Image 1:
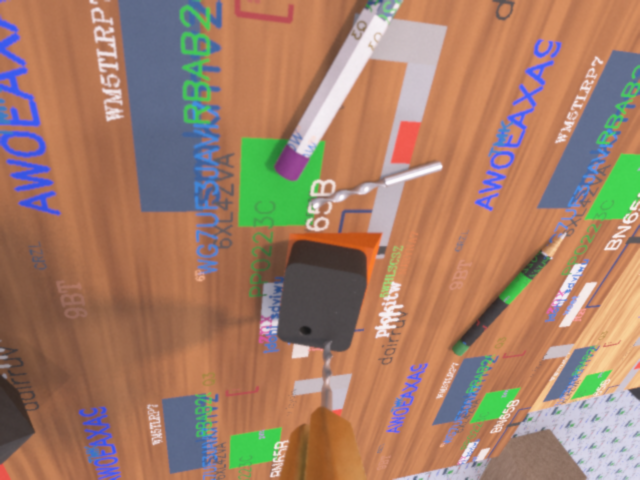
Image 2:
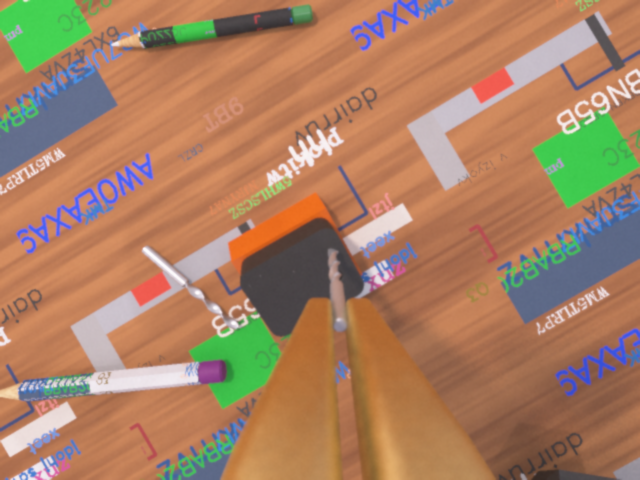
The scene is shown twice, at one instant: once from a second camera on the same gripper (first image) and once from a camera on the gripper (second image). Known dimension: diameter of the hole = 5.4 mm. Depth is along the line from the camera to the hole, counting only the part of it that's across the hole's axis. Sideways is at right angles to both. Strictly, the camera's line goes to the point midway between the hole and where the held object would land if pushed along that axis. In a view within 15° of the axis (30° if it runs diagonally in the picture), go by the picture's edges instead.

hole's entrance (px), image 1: [305, 331]
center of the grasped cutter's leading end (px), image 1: [327, 342]
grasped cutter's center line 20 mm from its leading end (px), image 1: [327, 372]
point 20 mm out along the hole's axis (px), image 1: [299, 364]
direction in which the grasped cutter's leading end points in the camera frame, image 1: [0.03, -0.41, 0.91]
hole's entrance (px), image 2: [336, 277]
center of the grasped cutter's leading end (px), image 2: [333, 251]
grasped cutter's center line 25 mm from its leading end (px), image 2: [335, 276]
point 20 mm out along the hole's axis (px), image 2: [346, 296]
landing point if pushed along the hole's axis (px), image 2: [332, 251]
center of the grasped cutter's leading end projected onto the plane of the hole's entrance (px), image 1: [327, 342]
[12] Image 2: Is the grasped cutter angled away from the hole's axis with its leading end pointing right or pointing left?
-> right
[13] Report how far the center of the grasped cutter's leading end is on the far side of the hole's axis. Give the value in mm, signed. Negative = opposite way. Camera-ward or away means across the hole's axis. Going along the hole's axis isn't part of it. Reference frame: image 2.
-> -11
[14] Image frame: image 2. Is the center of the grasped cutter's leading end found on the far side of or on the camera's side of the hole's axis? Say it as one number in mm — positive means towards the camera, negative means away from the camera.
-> 11
